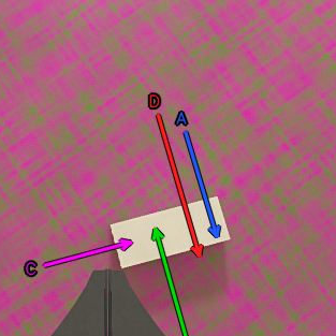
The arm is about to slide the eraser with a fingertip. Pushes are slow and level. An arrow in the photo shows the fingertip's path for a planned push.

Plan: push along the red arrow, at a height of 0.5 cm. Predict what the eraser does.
It slides, and turns clockwise by about 55° (seen from above).
